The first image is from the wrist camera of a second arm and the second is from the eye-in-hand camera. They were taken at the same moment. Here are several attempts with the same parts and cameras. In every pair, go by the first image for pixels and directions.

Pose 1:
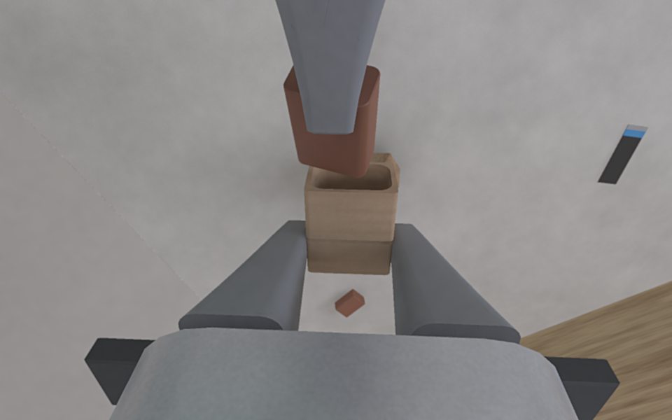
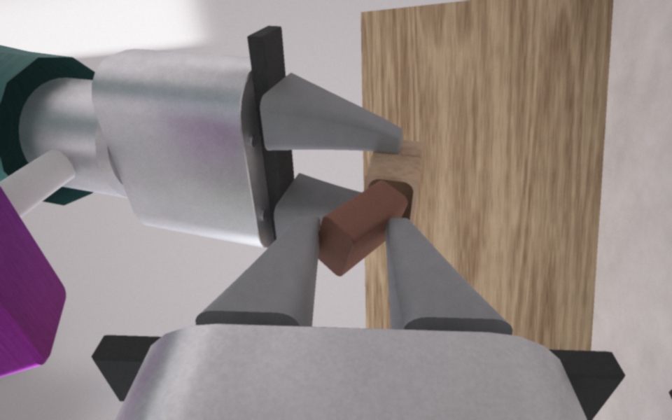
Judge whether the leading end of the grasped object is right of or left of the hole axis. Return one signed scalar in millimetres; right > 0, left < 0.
-4.3
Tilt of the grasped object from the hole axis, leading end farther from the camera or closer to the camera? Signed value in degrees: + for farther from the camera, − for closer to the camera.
28.6
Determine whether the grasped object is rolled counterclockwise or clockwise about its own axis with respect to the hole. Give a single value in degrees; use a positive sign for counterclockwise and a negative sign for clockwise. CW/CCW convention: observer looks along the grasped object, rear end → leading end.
-16.0
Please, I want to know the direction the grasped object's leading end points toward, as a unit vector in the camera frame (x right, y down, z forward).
[0.04, 0.47, 0.88]

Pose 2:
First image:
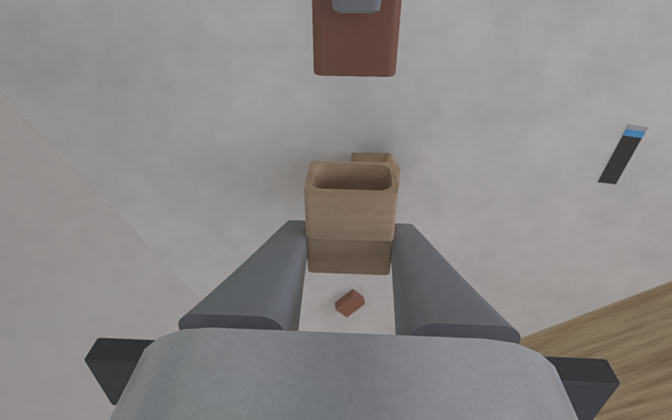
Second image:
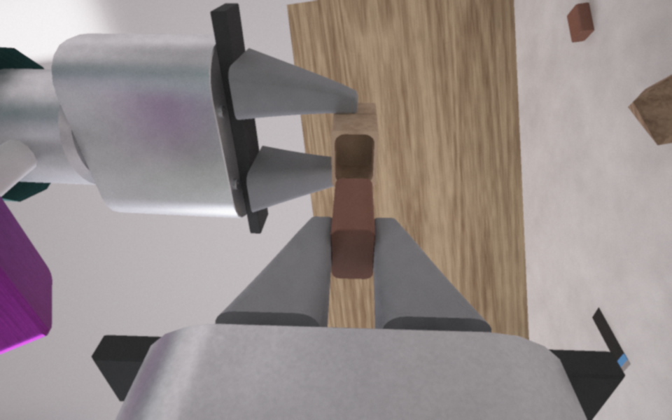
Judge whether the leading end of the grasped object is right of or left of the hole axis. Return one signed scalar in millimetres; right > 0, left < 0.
0.0
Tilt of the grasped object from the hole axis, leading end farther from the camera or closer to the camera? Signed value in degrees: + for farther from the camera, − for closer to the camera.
0.0
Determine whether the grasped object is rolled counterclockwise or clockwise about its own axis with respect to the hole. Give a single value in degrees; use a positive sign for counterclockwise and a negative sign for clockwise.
0.0
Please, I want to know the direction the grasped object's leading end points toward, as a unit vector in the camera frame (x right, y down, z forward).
[-0.01, 0.84, 0.55]

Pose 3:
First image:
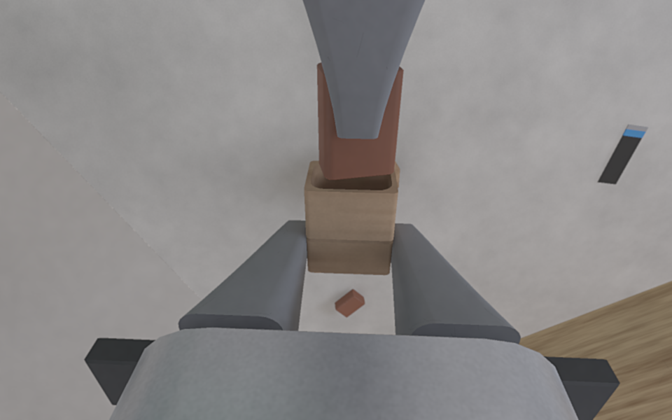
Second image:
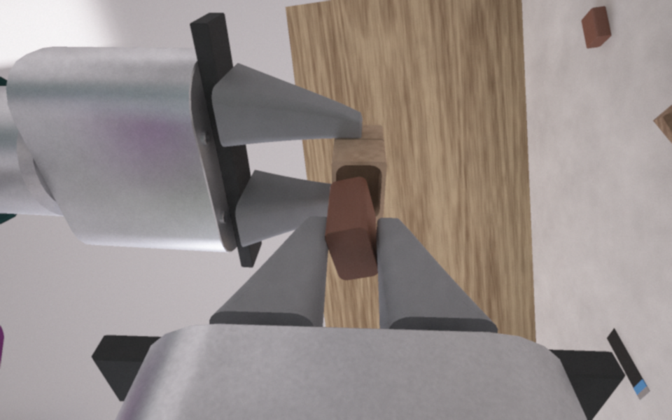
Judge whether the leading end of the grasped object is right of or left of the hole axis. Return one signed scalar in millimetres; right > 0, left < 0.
1.2
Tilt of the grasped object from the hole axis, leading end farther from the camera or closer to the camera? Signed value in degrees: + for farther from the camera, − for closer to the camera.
0.0
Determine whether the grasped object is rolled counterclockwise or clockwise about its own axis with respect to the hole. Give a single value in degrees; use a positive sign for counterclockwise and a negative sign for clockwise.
14.5
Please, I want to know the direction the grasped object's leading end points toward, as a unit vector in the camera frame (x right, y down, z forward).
[0.00, 0.84, 0.55]

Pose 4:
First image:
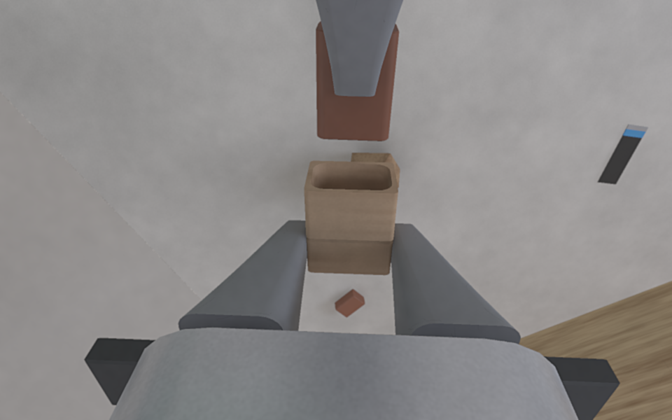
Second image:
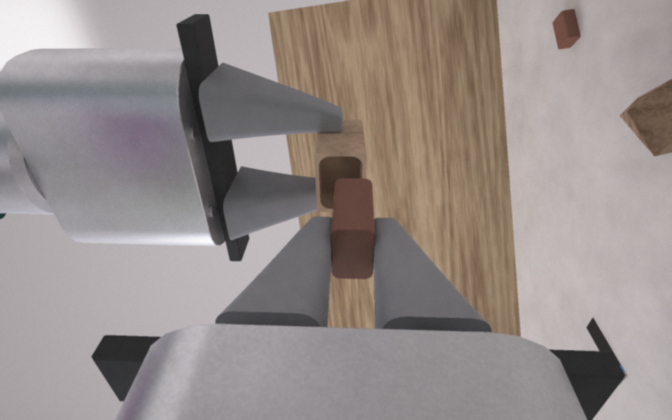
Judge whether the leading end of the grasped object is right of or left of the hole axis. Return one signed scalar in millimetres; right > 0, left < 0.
0.0
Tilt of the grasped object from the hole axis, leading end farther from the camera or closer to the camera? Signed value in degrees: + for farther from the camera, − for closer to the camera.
2.3
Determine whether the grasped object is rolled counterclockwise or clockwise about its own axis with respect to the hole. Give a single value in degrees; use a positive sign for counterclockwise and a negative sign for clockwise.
0.0
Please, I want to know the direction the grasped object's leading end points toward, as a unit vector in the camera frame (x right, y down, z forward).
[-0.02, 0.82, 0.58]

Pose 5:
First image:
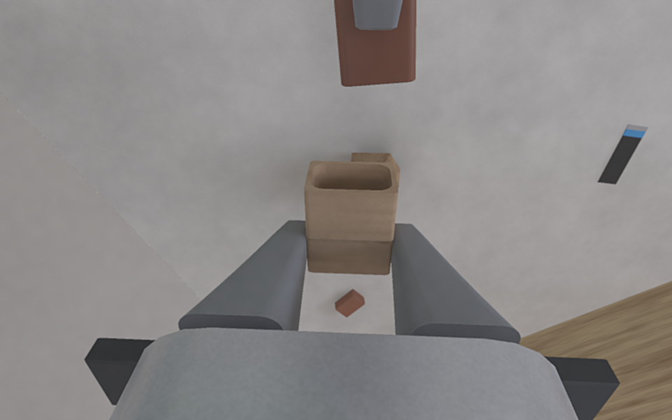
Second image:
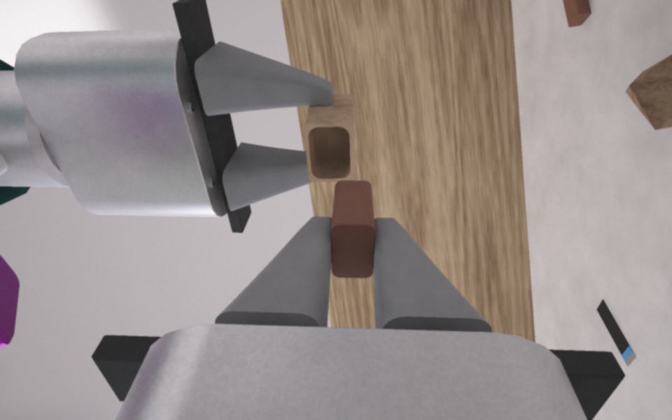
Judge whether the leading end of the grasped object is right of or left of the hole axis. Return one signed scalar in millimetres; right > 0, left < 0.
6.1
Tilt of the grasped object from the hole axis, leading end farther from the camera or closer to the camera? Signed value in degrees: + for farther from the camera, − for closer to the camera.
-0.4
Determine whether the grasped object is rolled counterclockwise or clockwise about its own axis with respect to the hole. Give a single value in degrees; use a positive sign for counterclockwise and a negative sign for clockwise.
-1.8
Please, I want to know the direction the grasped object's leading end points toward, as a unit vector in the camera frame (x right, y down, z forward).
[0.10, 0.84, 0.53]

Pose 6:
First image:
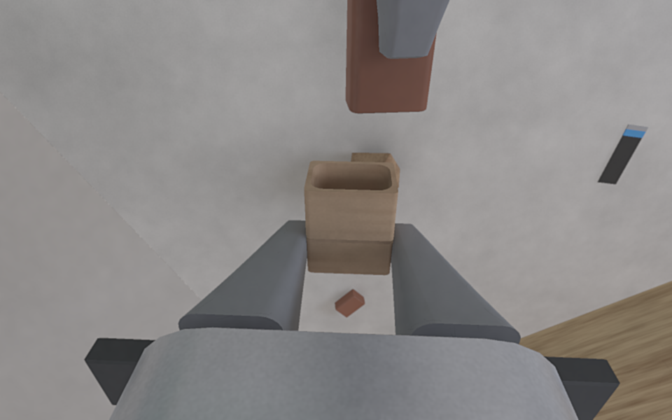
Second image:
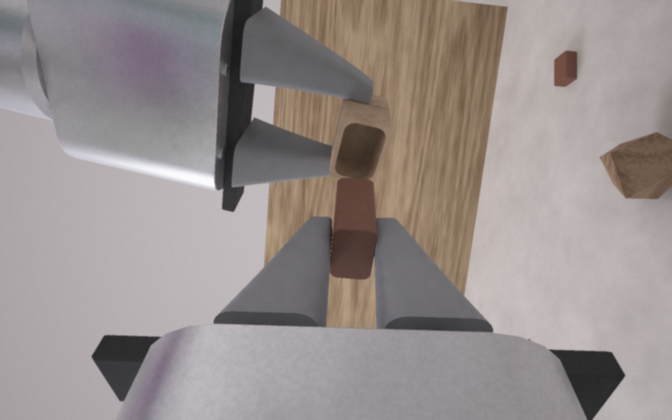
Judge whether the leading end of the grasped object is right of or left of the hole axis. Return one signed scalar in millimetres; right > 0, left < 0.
8.0
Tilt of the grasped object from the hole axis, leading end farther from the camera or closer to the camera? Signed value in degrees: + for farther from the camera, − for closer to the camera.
0.0
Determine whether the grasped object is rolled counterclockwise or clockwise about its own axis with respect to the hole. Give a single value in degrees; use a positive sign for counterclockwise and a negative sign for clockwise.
8.5
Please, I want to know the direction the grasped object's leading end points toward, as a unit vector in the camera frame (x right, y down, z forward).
[-0.01, 0.84, 0.55]
